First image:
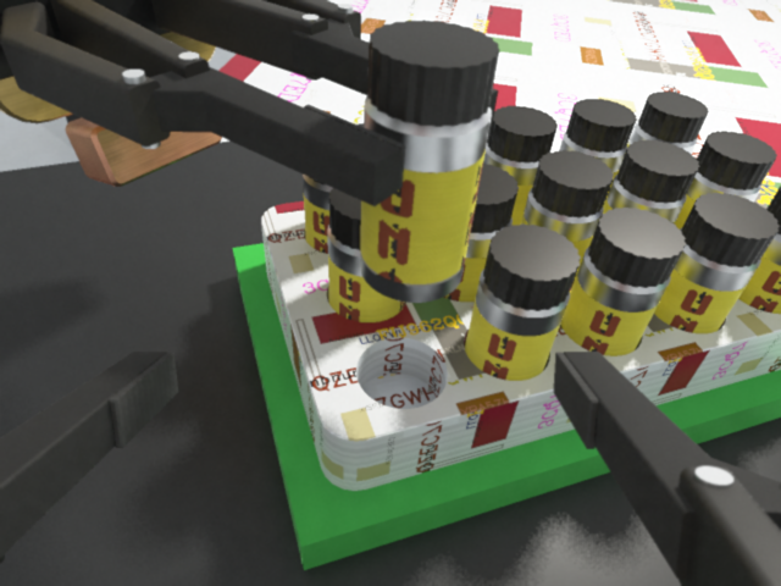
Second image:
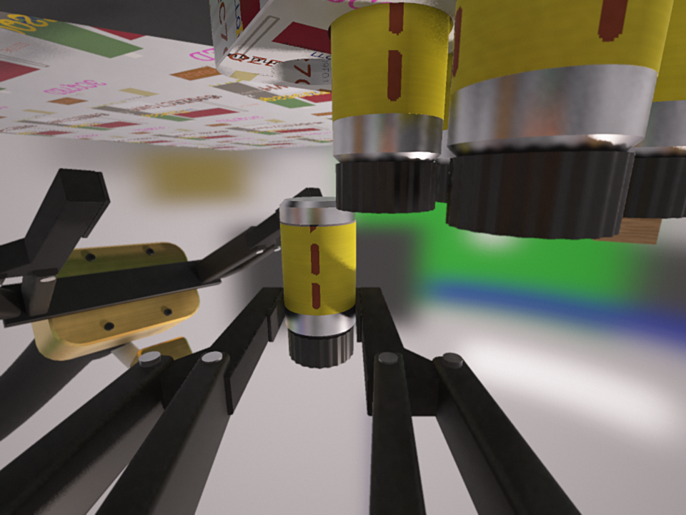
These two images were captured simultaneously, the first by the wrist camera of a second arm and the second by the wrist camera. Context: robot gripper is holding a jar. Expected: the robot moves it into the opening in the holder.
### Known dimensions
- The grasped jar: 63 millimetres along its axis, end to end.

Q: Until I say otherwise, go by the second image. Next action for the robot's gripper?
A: Shift the jar 0.7 mm away from the viewer. Then guide it straight in.
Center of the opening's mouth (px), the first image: (402, 371)
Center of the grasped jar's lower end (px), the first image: (410, 272)
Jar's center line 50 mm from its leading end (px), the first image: (428, 101)
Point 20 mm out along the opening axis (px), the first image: (406, 329)
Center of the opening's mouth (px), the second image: (314, 73)
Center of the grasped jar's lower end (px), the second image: (317, 198)
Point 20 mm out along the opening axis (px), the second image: (315, 135)
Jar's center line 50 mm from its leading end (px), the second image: (320, 322)
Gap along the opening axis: 42.5 mm
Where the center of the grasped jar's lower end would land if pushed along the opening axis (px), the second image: (314, 72)
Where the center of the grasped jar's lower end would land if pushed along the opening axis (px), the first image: (400, 370)
